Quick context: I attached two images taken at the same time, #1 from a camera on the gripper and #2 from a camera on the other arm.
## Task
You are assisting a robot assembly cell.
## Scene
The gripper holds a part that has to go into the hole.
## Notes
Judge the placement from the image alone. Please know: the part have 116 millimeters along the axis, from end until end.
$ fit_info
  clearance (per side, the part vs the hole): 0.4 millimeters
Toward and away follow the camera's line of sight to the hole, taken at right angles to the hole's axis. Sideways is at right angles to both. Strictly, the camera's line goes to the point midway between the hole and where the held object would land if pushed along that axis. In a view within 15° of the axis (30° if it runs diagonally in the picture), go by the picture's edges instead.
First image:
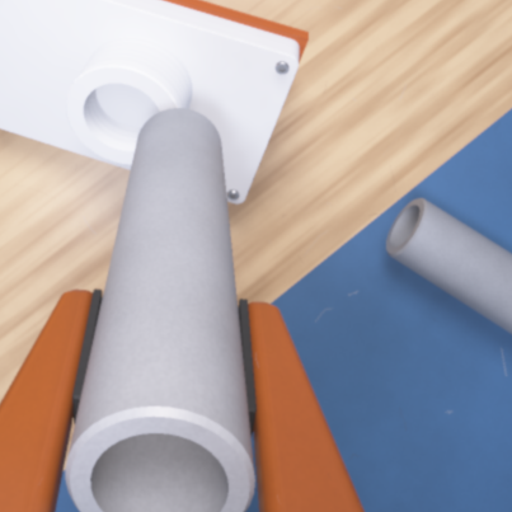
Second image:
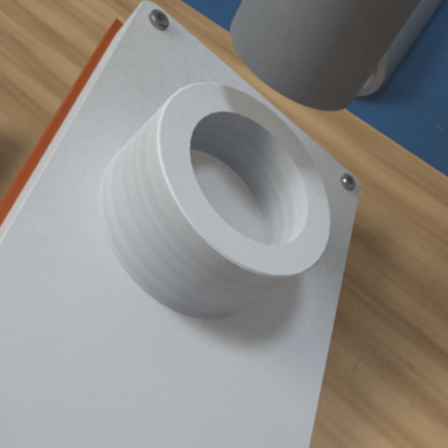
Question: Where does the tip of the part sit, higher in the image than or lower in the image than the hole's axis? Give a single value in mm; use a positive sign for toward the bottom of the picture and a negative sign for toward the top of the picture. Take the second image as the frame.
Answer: -12.0

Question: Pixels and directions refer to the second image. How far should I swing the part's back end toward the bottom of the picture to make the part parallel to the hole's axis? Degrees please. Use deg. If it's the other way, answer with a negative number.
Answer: 16

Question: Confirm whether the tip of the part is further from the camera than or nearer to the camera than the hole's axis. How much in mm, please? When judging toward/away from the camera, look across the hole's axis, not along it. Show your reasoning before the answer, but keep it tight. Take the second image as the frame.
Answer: The second image: tip at [294, 60], hole at [252, 177]
The first image: tip at [178, 147], hole at [122, 118]
Let g be the gap along the axis, d the offset away from the second image's camera, and s the offset downward in the second image
s ≈ -12.0 mm
In the second image it looks 21.5 mm out along the axis: 0.78 g + 0.63 d + 0.03 s = 21.5
In the first image it looks 21.6 mm across the axis (right is positive): 0.99 d - 0.15 s = 21.6
Solving: g = 11.9 mm, d = 20.0 mm
Answer: further, 20.0 mm

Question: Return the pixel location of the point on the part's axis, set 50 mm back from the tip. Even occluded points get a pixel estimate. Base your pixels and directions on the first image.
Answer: [173, 233]

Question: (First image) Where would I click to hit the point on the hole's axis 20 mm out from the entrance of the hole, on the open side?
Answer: [105, 152]

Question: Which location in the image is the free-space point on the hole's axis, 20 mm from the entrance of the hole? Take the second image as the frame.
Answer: [319, 124]

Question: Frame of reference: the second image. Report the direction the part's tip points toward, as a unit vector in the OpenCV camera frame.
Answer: [-0.48, 0.55, 0.69]

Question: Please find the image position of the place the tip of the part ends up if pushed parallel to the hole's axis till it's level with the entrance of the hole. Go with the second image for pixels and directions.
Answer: [258, 93]

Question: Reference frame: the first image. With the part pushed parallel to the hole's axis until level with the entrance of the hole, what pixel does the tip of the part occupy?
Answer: [185, 126]
